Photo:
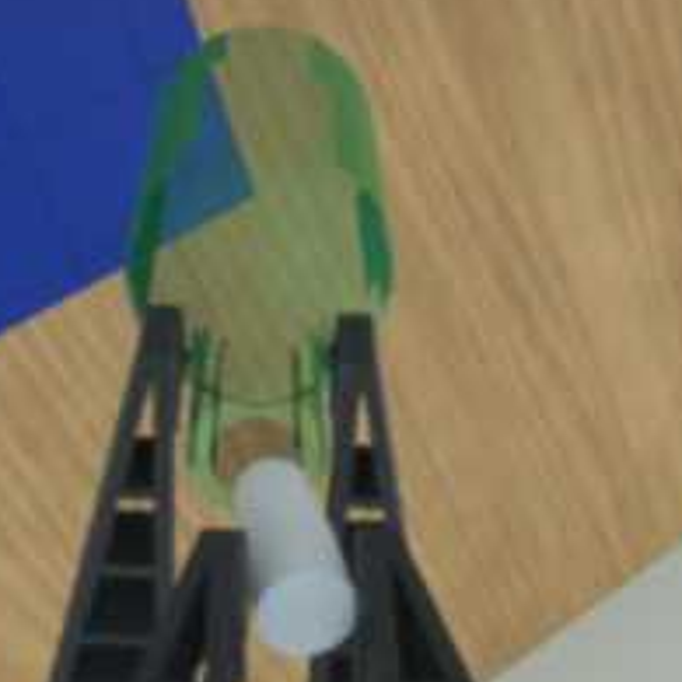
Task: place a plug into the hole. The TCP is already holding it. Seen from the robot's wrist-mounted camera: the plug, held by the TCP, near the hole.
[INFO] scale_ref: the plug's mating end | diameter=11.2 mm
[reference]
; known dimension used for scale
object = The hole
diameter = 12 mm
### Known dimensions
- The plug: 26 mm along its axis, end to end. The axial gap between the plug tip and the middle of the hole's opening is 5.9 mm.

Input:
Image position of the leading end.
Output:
[270, 488]
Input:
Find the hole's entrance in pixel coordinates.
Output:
[255, 458]
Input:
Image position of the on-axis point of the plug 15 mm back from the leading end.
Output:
[290, 557]
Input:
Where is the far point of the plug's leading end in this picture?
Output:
[269, 516]
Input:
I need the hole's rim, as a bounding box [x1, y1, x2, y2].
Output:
[209, 417, 302, 497]
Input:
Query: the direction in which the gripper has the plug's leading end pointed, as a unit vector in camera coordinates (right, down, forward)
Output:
[-0.16, -0.60, 0.79]
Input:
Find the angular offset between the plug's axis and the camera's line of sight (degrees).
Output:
34.5
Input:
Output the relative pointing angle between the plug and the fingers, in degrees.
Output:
9.9
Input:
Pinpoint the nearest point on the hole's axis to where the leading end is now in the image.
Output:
[255, 482]
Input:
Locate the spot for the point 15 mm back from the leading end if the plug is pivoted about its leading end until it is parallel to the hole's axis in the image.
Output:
[269, 556]
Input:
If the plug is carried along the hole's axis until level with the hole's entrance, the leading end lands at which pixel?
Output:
[270, 463]
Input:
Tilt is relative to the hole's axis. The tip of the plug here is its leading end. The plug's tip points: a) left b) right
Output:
a
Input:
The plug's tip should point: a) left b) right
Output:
b
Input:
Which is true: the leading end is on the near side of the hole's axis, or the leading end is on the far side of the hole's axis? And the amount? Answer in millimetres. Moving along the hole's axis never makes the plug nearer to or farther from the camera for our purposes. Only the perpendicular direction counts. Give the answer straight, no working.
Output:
1 mm to the far side
